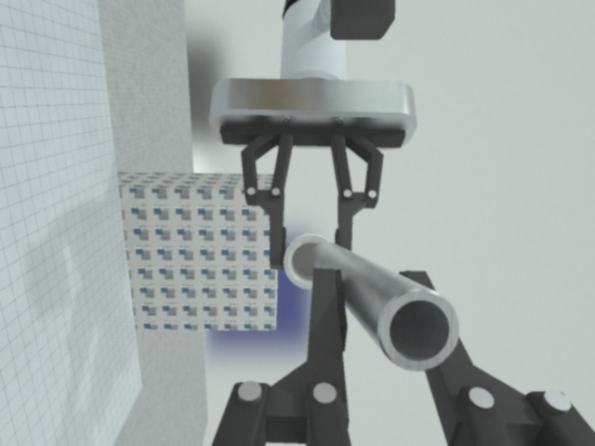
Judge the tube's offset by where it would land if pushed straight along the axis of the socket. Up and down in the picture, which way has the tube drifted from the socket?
Up
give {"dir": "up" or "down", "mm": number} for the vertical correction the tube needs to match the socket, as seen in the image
{"dir": "down", "mm": 3.7}
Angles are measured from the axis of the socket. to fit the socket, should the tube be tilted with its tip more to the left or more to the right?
right
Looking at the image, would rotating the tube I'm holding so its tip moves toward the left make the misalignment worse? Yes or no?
Yes
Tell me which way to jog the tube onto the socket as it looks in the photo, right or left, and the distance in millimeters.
Left, 8.2 millimeters
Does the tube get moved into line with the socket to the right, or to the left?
left
